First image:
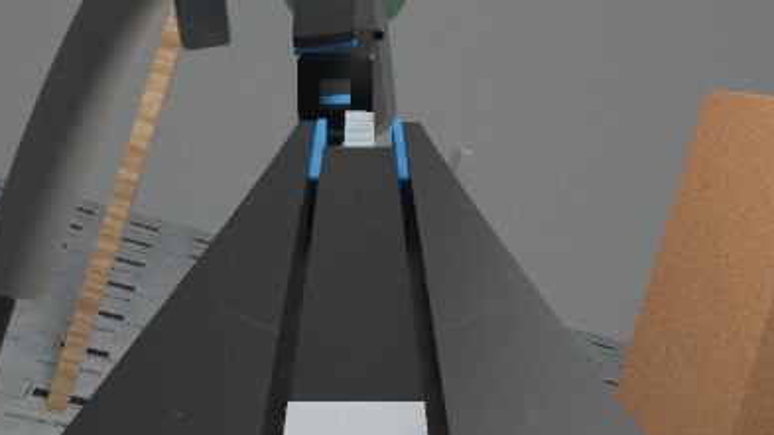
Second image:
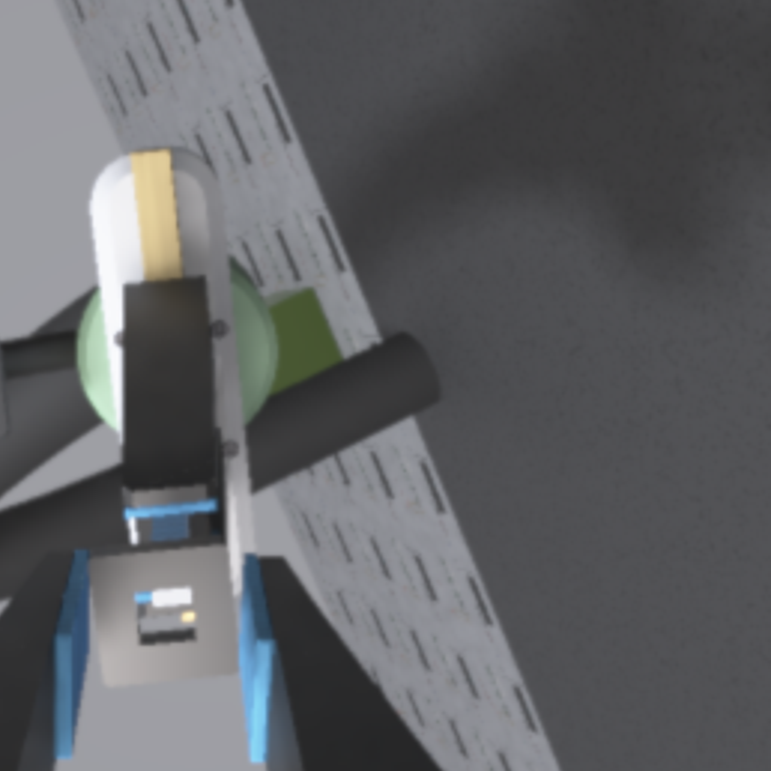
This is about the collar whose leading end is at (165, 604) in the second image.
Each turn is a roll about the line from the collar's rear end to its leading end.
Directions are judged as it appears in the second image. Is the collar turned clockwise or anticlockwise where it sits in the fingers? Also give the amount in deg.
Anticlockwise, 7°
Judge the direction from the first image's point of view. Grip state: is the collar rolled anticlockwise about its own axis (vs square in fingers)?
No
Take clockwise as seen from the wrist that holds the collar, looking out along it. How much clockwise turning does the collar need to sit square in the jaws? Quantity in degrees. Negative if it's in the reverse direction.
7
